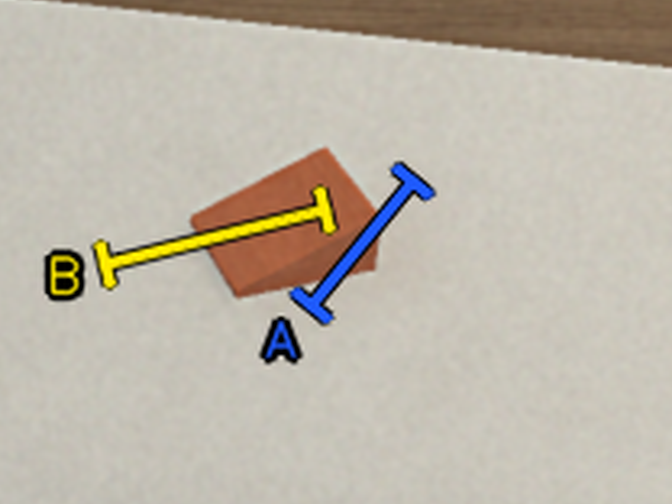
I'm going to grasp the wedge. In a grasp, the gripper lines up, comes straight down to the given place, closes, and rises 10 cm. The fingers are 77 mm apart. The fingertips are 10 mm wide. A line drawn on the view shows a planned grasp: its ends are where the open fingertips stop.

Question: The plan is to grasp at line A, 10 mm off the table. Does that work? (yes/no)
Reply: no
